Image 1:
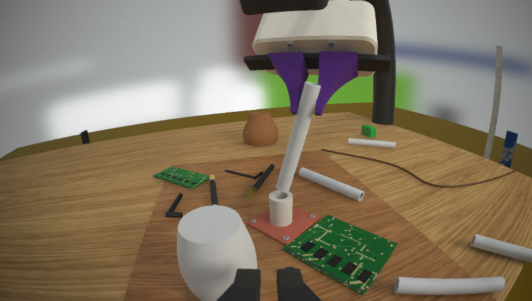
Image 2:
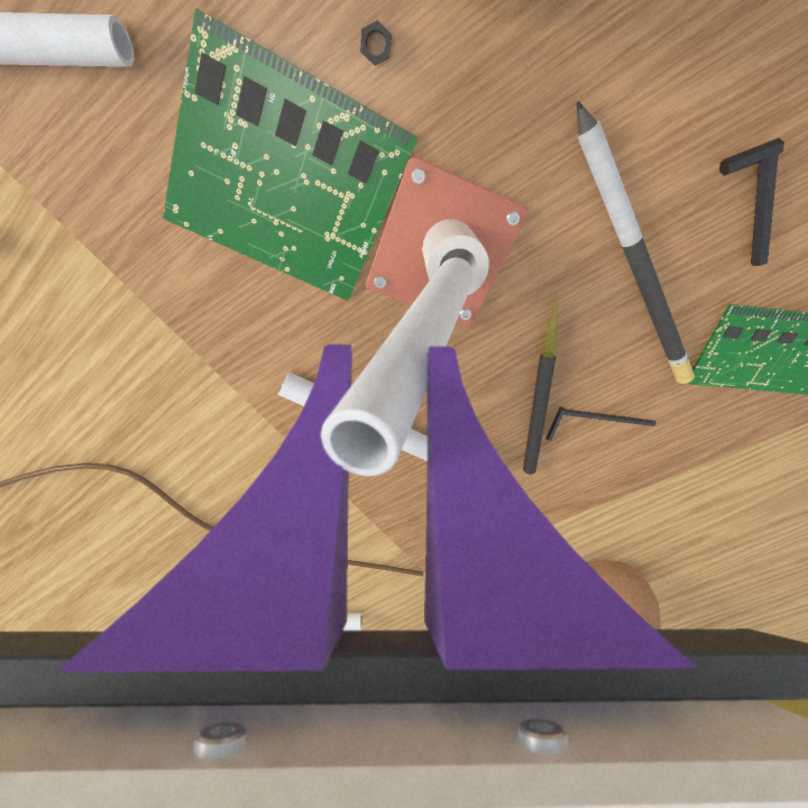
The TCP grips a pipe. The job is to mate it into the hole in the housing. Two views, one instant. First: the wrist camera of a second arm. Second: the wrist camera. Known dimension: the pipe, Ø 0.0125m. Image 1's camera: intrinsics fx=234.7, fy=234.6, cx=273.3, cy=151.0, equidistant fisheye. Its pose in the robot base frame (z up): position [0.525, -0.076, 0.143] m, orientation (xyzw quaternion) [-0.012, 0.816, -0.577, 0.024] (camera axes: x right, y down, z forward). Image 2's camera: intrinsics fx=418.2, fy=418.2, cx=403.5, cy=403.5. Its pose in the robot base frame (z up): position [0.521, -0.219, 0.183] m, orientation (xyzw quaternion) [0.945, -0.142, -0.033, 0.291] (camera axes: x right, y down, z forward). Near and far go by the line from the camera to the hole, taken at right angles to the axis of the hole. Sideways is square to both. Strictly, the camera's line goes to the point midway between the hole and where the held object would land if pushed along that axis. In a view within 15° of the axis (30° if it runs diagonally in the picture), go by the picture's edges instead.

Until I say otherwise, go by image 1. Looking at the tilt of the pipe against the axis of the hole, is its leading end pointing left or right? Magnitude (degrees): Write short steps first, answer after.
Leading end at [282, 188]
50 mm back along its center line: [297, 139]
If it were straight, that would be at [282, 135]
The difference has a component of 14.9 px right
At about 1.2 px/mm, that's 14.9 / 1.2 = 12.4 mm
Its back end leans asin(12.4 / 50) = 14° that way, so its leading end points left
Answer: 14 degrees left
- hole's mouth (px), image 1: [280, 195]
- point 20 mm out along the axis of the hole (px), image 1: [280, 176]
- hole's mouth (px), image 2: [458, 267]
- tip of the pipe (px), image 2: [455, 276]
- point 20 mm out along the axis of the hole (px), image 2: [466, 286]
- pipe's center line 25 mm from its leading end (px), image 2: [442, 298]
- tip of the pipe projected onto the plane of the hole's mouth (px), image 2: [453, 269]
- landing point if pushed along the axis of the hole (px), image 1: [282, 195]

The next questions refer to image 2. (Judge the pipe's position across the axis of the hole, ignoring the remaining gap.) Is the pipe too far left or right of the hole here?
left

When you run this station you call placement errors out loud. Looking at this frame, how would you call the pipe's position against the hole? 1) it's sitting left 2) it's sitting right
1
